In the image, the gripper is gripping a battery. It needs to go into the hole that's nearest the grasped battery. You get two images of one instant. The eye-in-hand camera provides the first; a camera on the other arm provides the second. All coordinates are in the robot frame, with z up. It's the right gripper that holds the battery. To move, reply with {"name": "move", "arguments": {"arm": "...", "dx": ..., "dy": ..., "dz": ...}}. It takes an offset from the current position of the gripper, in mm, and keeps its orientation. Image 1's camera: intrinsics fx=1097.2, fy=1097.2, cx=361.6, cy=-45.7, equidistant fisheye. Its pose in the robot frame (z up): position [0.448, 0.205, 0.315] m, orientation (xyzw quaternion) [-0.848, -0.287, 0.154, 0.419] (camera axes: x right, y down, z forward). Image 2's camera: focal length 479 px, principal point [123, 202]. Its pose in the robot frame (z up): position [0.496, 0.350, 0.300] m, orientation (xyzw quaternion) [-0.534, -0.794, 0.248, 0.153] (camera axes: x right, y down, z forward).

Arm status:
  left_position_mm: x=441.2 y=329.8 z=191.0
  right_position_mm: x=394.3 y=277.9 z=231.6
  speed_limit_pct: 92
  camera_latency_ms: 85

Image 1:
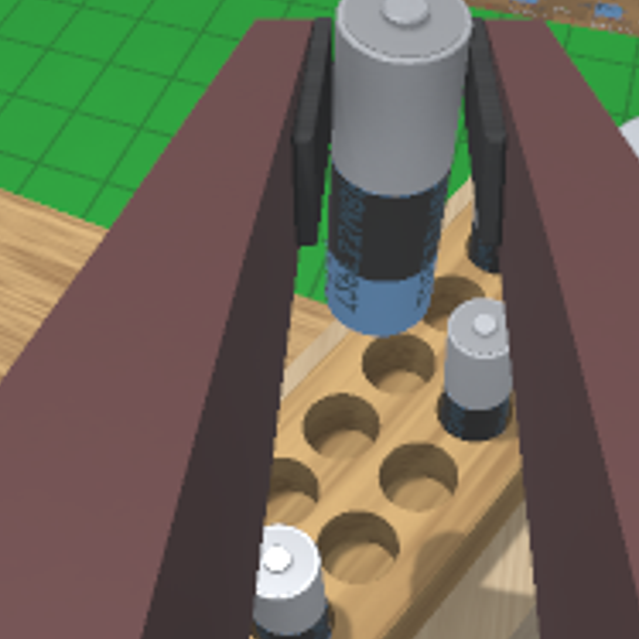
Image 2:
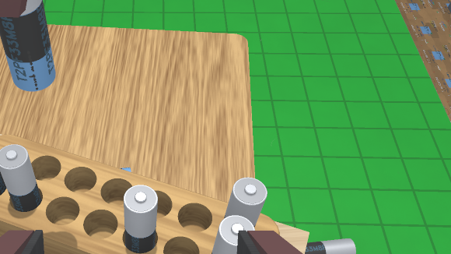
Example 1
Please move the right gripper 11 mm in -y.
{"name": "move", "arguments": {"arm": "right", "dx": 0.0, "dy": -11.0, "dz": 0.0}}
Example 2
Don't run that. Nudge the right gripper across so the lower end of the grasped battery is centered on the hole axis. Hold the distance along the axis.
{"name": "move", "arguments": {"arm": "right", "dx": -3.2, "dy": -3.8, "dz": 0.0}}
